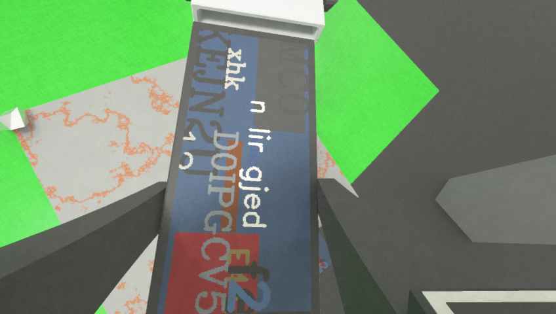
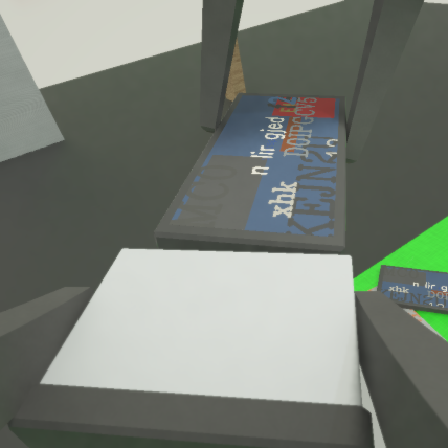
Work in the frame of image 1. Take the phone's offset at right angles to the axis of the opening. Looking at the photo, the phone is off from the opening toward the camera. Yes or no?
Yes

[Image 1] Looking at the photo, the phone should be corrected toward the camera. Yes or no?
No

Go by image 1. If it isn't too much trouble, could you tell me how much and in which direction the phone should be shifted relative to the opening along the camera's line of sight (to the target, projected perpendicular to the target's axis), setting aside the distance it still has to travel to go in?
2 mm away from the camera

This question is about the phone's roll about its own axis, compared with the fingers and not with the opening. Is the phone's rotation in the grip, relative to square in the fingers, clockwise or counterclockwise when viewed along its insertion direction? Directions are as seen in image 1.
Clockwise

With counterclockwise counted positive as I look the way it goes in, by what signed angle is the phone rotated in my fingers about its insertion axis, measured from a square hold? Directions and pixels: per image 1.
-12°

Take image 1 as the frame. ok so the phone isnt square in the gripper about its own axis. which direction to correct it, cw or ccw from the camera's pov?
ccw

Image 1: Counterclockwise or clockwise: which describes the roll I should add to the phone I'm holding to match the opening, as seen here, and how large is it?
Clockwise, 2°.

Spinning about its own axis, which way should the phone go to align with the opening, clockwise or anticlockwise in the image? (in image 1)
It should go clockwise.

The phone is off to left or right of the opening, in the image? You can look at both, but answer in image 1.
Left

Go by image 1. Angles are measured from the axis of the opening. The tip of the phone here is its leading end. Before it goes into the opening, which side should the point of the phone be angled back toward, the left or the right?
It should be angled back toward the left.
